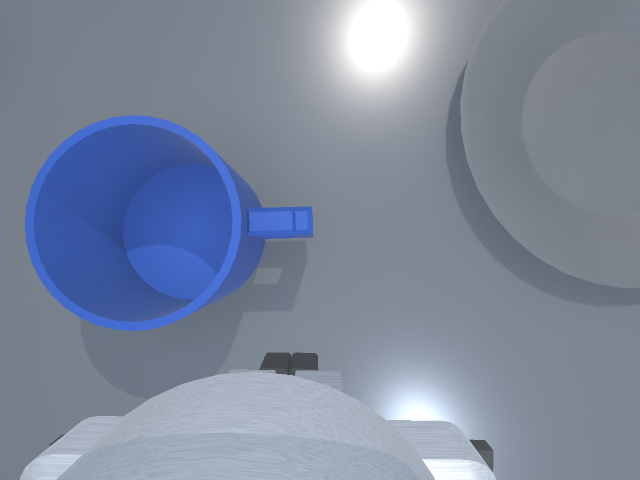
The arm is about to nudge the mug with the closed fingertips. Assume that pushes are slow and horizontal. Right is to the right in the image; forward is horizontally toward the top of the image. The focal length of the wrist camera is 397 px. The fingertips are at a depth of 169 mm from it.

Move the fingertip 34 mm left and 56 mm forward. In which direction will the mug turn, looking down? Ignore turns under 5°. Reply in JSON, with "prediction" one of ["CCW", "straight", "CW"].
{"prediction": "CCW"}

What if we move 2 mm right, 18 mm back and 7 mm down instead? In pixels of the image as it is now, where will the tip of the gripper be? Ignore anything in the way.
(297, 409)

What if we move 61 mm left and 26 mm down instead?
(168, 355)
